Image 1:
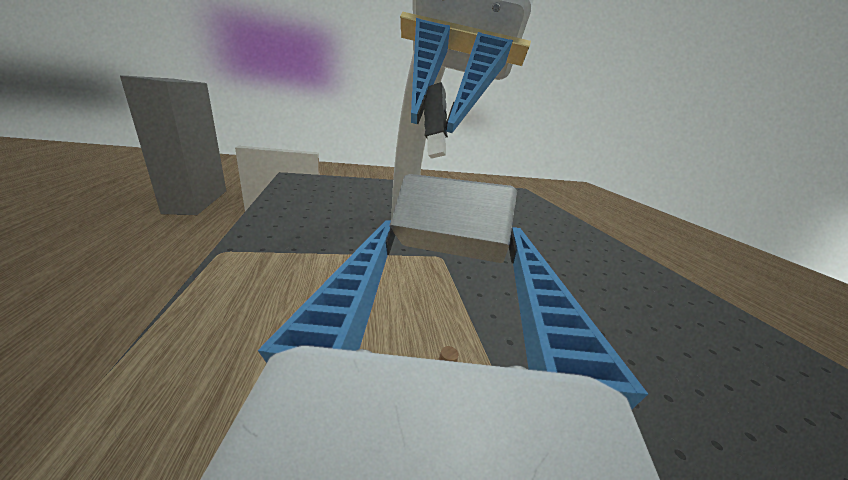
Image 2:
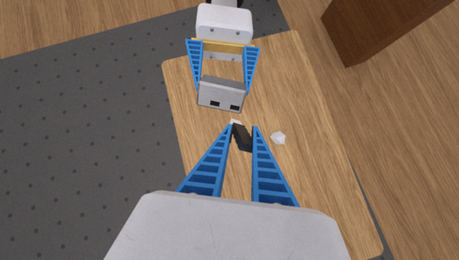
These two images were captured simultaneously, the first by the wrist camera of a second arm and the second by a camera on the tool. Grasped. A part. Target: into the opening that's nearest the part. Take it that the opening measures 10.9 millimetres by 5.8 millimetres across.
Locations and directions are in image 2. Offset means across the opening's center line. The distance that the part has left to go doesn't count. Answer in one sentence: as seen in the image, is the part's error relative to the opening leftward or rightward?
Its error is rightward.

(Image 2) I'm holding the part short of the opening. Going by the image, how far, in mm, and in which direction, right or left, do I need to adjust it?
1 mm, left

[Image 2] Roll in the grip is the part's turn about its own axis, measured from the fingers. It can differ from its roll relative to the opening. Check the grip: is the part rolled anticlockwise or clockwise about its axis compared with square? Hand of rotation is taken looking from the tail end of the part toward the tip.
clockwise

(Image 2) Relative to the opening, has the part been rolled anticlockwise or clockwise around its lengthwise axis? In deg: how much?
Can't tell exactly from this view: somewhere between 16 deg clockwise and 12 deg anticlockwise. A closer look or another angle would help.

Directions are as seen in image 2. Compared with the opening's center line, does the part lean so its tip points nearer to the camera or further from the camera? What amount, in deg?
5 deg further

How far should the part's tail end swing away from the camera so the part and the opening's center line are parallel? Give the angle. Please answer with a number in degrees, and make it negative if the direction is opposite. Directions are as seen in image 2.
+5

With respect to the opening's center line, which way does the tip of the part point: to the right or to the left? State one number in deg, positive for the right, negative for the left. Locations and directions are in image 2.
-14
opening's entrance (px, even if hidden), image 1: [428, 194]
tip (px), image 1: [437, 155]
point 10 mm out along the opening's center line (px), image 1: [432, 179]
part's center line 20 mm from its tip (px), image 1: [436, 125]
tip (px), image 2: [234, 121]
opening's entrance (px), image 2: [234, 107]
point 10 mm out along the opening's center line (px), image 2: [234, 111]
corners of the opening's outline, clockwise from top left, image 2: [230, 104], [240, 106], [238, 110], [229, 109]
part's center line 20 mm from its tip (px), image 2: [239, 131]
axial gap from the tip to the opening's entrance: 27 mm
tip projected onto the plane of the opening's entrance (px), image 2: [235, 109]
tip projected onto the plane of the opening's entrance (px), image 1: [426, 196]
